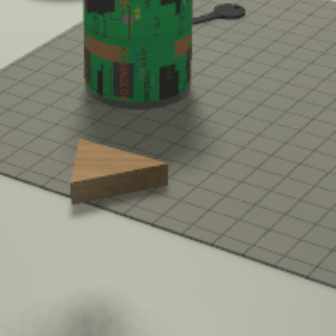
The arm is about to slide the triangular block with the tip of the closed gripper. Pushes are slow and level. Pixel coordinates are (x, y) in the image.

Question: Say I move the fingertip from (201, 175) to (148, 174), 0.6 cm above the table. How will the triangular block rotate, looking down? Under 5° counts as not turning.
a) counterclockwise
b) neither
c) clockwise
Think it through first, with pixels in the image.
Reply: In the image, it goes mostly left.
The center of mass is at (106, 172).
The push's line passes through the center of mass.
Pushing left, through the center of mass, slides it with almost no turn.
Answer: b
